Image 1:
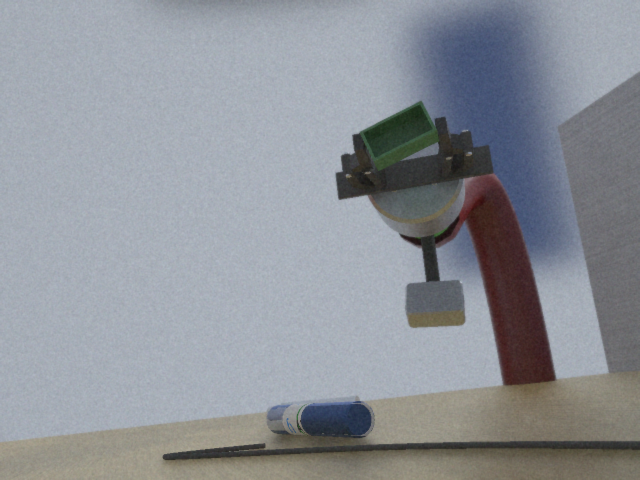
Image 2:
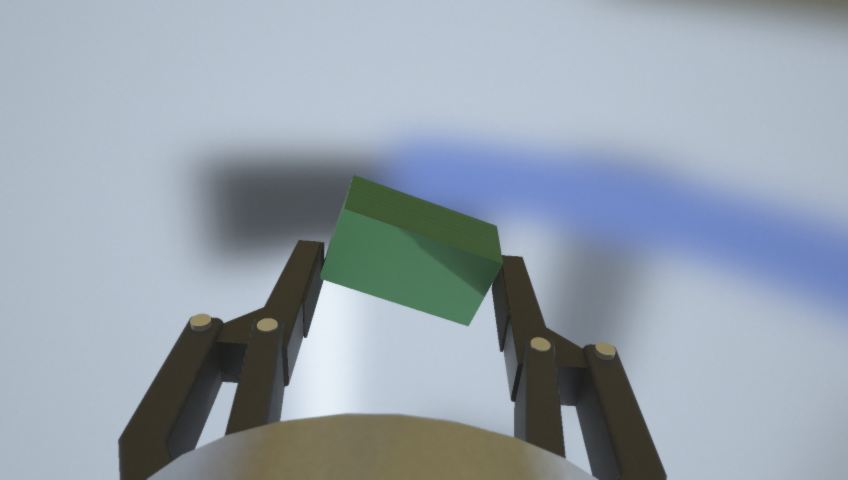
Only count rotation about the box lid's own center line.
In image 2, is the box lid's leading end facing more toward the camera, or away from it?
Away
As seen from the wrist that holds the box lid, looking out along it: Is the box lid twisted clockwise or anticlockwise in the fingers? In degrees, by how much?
Clockwise, 17.0°
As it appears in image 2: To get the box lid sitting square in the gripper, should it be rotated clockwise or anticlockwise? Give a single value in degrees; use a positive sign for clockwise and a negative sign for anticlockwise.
-17.0
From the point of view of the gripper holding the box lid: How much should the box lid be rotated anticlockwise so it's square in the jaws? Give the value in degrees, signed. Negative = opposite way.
+17.0
